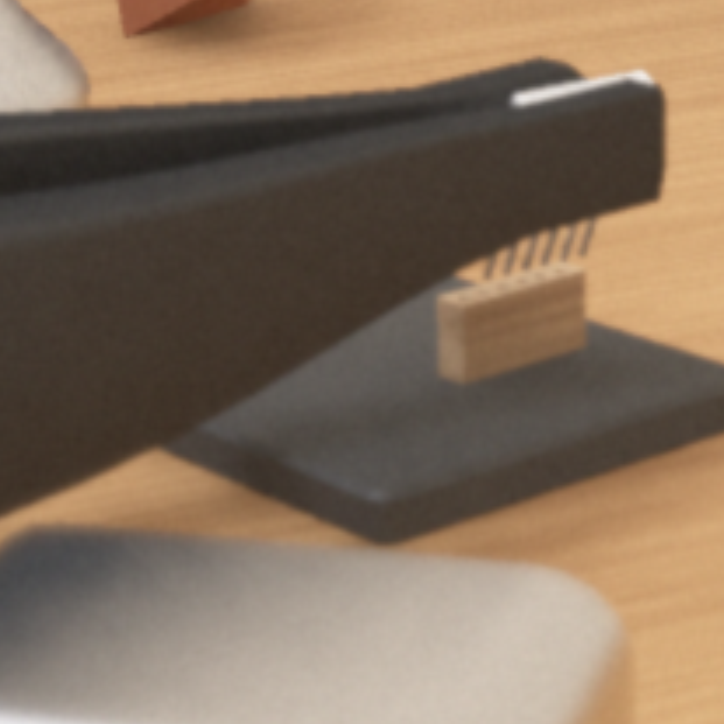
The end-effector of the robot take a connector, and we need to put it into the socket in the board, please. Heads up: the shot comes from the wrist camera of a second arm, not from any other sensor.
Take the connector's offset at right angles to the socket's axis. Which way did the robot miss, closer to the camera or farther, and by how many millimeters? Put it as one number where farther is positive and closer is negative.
-5.1 mm
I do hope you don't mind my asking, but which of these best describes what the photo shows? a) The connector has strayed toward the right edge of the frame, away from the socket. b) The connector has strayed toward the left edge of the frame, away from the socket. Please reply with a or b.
a
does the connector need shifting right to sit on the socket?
no
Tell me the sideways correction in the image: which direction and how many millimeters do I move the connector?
Left, 2.2 mm
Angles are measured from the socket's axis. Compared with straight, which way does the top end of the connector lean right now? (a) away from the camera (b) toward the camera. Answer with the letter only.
b
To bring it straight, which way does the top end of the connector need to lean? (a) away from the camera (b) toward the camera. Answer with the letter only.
a
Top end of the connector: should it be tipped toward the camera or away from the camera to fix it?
away
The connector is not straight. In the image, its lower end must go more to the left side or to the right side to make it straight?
right
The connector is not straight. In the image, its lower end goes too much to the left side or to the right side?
left
